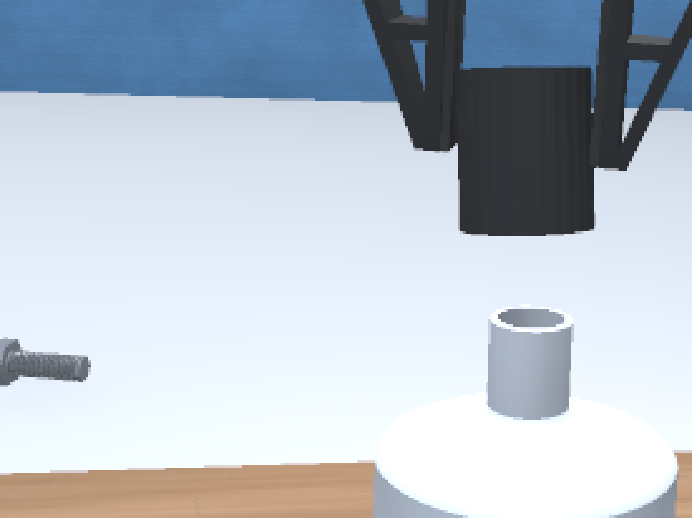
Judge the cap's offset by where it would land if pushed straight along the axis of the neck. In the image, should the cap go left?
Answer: No
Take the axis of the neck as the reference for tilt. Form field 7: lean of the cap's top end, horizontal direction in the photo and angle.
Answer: Left, 3°
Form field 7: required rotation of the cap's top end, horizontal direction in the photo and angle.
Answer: Right, 3°
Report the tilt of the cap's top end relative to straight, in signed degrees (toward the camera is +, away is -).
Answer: -7°
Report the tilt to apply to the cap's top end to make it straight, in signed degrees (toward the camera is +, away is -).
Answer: +7°
